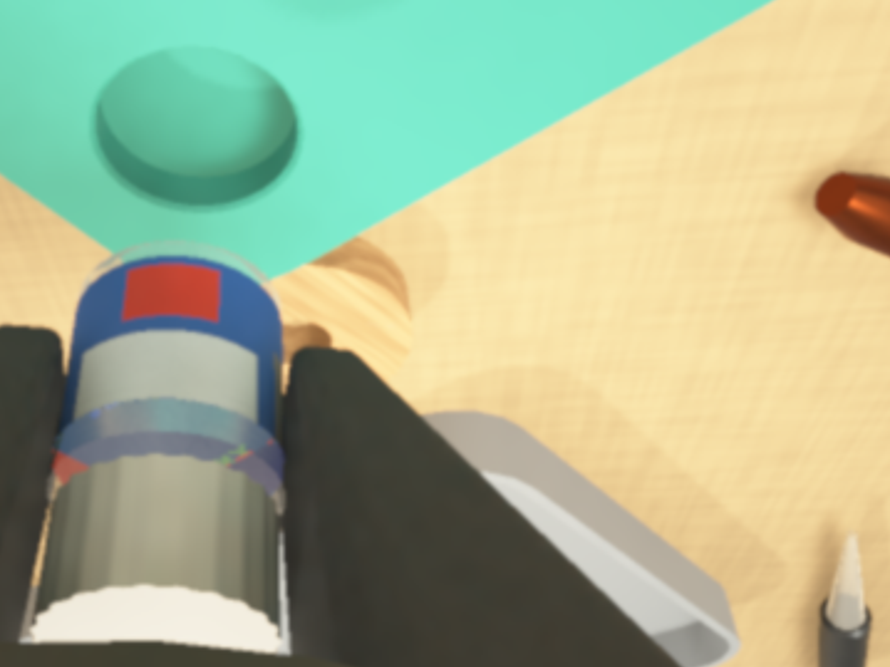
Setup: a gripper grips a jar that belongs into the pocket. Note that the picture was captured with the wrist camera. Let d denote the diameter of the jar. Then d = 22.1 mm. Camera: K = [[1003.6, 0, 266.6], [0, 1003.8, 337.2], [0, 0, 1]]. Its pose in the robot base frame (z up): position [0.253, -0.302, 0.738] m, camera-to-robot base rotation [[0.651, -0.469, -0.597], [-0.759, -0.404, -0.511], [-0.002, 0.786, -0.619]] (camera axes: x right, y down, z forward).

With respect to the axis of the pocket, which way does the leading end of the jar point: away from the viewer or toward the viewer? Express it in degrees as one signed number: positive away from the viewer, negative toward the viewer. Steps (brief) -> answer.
If it were straight, the jar would be seen about 50° from end-on
It's seen about 48° from end-on
Its tail end leans 50 - 48 = 2° toward the viewer, so its leading end points away from the viewer
=> 2
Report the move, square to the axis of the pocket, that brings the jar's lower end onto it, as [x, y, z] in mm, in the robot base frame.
[2.8, 1.3, 0.0]
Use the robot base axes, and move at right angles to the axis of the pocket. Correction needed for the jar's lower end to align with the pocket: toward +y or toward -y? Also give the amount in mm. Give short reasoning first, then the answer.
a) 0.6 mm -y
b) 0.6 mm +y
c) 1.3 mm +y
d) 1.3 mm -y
Move to the right ≈ 0.5 mm, along [0.56, -0.83, 0.00]
Move away from the viewer ≈ -3.0 mm, along [-0.83, -0.56, 0.00]
y: 0.5 × -0.83 + -3.0 × -0.56 = 1.3 mm
=> c
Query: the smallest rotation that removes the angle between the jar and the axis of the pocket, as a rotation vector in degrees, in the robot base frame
[1, -2, 0]
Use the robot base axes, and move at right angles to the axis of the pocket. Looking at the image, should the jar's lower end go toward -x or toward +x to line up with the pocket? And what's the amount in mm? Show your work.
Move to the right ≈ 0.5 mm, along [0.56, -0.83, 0.00]
Move away from the viewer ≈ -3.0 mm, along [-0.83, -0.56, 0.00]
x: 0.5 × 0.56 + -3.0 × -0.83 = 2.8 mm
=> 2.8 mm +x
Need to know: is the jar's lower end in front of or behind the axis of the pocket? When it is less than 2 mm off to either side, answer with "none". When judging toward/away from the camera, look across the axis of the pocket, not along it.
Behind
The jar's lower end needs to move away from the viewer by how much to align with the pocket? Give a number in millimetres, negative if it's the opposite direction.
-3.0
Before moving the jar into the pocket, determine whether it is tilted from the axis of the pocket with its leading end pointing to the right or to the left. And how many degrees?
0°
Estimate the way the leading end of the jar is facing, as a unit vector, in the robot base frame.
[-0.03, -0.02, -1.00]
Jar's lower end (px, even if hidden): (181, 300)
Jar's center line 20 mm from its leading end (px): (170, 453)
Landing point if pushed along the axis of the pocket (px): (191, 155)
